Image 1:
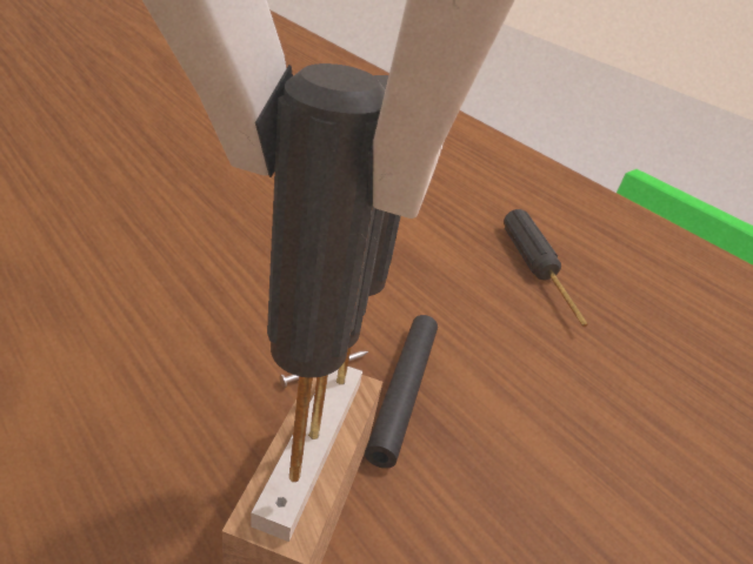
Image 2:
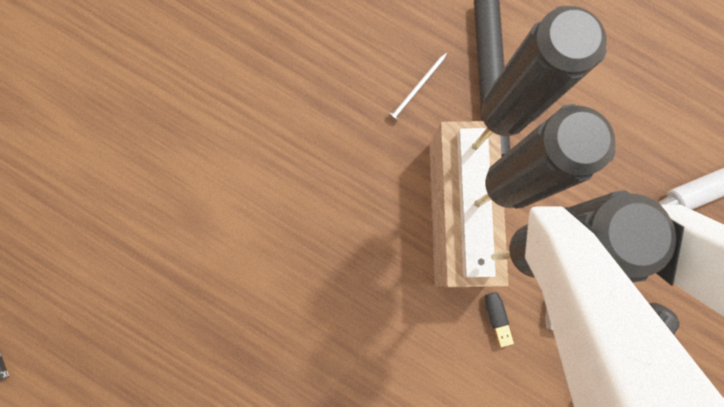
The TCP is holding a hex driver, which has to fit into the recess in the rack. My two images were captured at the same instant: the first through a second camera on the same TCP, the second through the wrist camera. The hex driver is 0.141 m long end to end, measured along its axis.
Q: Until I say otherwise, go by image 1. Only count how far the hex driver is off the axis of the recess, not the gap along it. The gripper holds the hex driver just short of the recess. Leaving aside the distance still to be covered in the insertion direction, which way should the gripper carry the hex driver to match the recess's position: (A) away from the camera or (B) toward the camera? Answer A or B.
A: B
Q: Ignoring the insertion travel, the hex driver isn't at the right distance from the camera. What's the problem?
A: It's too far from the camera.
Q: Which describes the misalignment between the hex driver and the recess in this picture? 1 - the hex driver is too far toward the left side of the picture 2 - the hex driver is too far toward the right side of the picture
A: 2
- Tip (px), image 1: (294, 478)
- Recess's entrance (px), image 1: (281, 501)
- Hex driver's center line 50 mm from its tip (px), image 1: (305, 383)
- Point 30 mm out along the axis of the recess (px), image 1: (285, 453)
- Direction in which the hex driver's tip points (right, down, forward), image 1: [-0.15, 0.78, 0.61]
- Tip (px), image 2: (494, 257)
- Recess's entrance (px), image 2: (481, 262)
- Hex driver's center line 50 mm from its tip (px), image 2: (524, 252)
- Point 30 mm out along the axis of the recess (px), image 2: (495, 260)
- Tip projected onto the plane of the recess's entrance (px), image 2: (487, 258)
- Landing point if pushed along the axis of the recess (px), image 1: (291, 500)
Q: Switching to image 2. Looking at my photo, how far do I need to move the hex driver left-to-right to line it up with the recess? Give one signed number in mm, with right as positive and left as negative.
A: -3.3 mm
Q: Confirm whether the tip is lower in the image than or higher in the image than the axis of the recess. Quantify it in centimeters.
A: Higher, 0.21 cm
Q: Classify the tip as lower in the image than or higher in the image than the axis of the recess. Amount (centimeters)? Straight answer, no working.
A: Higher, 0.21 cm
